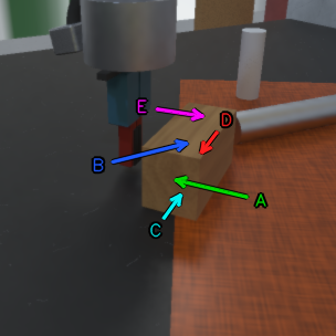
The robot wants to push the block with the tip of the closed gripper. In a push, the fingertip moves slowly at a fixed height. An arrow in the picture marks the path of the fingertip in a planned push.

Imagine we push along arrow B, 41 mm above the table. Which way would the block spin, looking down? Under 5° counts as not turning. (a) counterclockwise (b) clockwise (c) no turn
a
